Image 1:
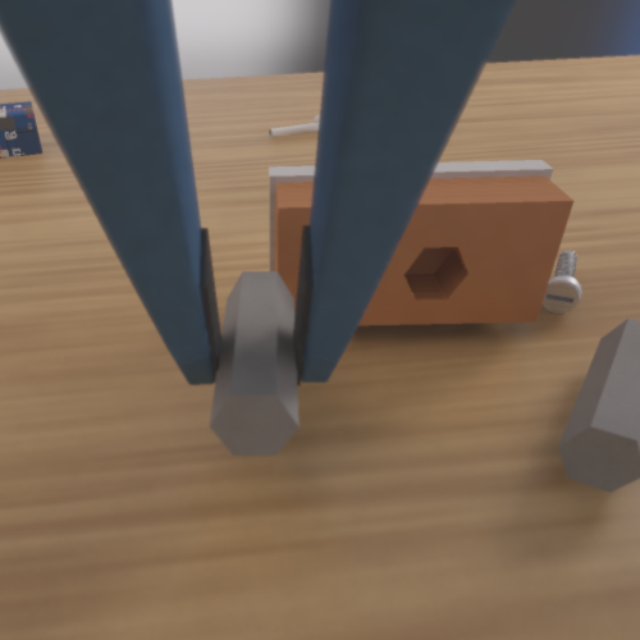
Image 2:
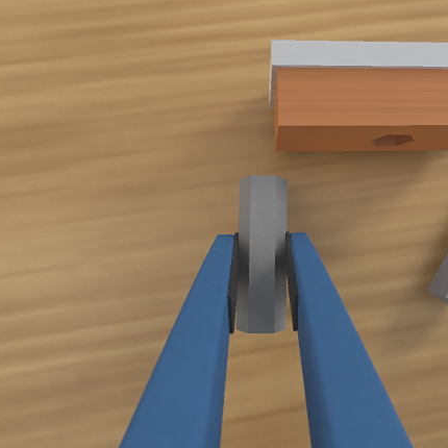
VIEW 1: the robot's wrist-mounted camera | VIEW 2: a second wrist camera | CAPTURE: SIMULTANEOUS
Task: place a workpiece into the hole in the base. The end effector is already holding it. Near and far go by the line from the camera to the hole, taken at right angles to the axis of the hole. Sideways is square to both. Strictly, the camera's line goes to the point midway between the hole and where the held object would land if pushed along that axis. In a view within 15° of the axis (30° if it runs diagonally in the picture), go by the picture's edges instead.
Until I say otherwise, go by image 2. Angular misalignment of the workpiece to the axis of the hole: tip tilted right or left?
Right
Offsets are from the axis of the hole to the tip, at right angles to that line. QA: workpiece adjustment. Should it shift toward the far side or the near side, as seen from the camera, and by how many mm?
Far side, 8 mm
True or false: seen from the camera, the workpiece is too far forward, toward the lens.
True
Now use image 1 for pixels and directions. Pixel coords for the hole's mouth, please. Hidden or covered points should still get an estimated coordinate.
[436, 274]
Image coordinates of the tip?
[260, 298]
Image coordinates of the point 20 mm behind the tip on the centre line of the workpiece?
[257, 347]
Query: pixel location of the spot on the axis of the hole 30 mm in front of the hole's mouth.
[472, 342]
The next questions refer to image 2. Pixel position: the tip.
[263, 179]
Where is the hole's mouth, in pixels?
[391, 140]
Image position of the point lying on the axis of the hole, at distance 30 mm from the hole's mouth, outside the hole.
[397, 236]
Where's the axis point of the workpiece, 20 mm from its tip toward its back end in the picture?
[262, 246]
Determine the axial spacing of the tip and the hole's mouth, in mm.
12
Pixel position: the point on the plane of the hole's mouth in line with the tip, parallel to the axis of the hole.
[263, 140]
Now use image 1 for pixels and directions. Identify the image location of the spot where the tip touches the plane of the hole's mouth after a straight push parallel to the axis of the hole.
[259, 274]
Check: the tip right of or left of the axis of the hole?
Left
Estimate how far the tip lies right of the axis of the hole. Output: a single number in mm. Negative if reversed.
-38
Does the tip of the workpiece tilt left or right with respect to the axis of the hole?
Right
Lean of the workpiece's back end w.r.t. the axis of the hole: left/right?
Left
